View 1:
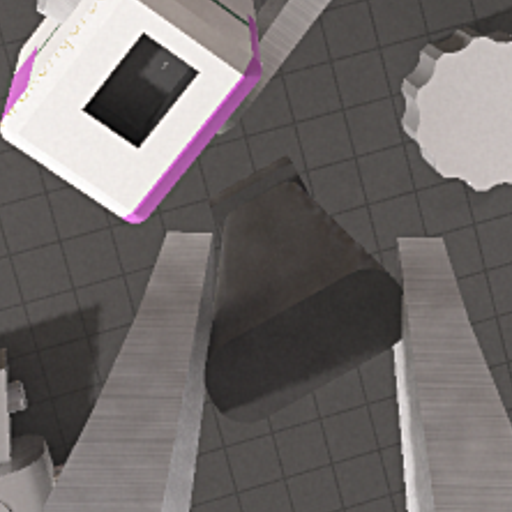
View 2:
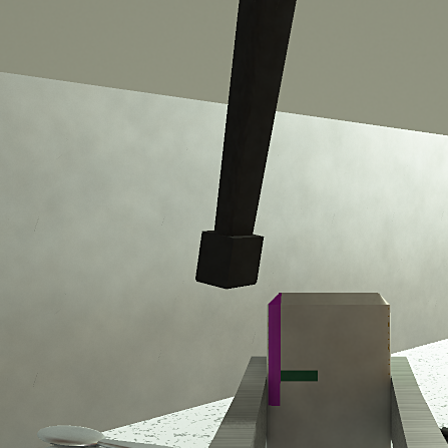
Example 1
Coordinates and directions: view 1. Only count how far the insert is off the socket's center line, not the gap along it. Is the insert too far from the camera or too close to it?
Too far from the camera, by 13 mm.
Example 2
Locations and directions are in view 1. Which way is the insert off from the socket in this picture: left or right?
right
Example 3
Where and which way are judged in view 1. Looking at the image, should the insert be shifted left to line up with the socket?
Yes
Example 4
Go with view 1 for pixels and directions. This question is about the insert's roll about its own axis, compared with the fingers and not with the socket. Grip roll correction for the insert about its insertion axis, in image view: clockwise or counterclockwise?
clockwise
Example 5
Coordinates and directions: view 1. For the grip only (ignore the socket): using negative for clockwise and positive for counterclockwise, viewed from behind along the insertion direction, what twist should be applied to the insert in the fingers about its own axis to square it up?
-30.0°
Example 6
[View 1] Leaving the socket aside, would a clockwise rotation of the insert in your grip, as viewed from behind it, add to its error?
No
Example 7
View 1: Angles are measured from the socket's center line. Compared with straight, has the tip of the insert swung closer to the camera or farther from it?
farther
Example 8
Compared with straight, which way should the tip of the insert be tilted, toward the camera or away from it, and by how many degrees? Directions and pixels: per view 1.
Toward the camera, 15.6°
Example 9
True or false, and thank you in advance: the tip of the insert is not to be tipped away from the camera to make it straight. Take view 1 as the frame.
True
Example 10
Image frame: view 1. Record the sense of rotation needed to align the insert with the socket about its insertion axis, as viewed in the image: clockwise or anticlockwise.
anticlockwise
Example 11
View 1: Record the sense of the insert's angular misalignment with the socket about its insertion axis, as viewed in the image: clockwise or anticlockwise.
clockwise
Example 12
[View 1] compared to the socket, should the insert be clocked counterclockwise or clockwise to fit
counterclockwise
